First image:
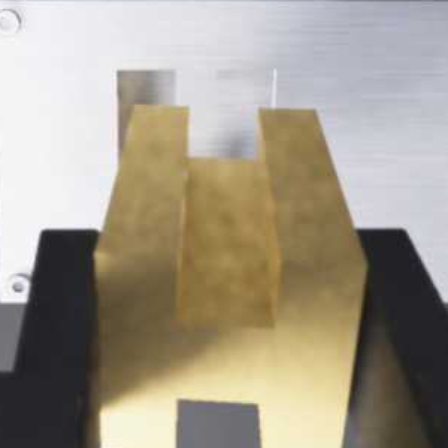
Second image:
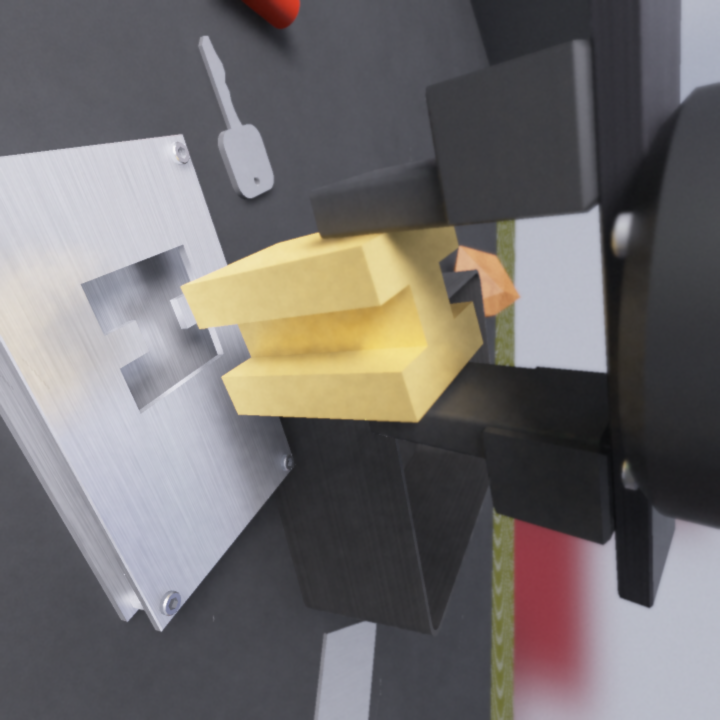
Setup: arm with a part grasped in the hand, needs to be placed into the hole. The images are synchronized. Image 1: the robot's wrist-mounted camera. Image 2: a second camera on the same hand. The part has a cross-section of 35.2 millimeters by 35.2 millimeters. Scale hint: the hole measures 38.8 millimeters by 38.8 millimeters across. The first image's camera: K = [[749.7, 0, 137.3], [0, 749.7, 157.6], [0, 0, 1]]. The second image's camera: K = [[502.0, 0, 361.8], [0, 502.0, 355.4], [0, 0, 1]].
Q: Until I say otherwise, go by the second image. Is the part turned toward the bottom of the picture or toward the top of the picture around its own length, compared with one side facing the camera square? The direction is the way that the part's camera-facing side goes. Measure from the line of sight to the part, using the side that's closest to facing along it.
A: Down

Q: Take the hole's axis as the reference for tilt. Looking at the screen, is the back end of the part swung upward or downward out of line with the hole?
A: upward

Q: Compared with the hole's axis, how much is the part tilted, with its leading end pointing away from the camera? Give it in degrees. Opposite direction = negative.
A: 11

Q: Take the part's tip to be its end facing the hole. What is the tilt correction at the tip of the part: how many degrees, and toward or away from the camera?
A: 11° toward the camera

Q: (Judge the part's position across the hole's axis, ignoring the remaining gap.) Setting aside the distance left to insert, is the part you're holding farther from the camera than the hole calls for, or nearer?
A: Farther
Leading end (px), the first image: (220, 187)
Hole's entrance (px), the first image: (194, 147)
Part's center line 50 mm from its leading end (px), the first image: (223, 345)
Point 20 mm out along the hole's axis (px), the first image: (201, 169)
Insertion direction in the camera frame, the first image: [0.00, -0.27, 0.96]
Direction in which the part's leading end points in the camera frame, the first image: [0.09, -0.43, 0.90]
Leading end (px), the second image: (259, 324)
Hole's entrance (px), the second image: (163, 324)
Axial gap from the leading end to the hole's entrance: 34.5 mm
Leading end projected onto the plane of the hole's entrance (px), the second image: (167, 332)
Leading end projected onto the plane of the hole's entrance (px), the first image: (205, 144)
